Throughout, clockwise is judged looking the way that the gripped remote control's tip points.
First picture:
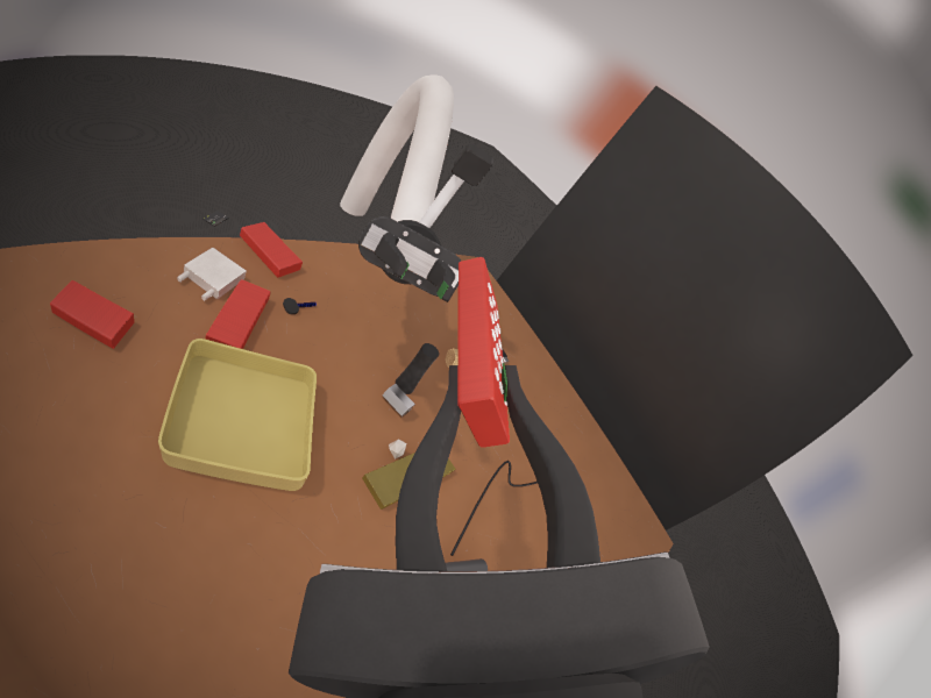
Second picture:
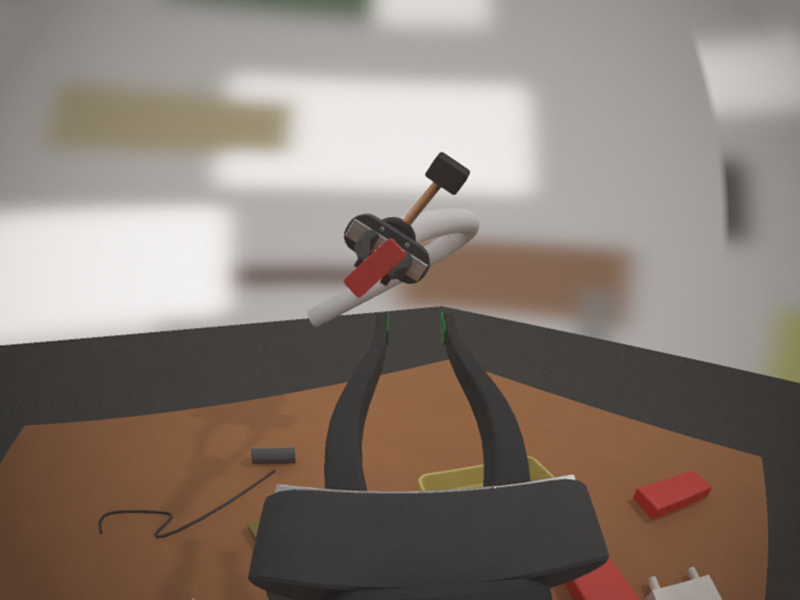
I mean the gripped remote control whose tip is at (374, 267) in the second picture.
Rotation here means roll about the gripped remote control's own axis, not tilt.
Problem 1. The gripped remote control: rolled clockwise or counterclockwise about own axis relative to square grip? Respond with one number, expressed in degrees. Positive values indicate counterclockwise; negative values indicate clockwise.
15
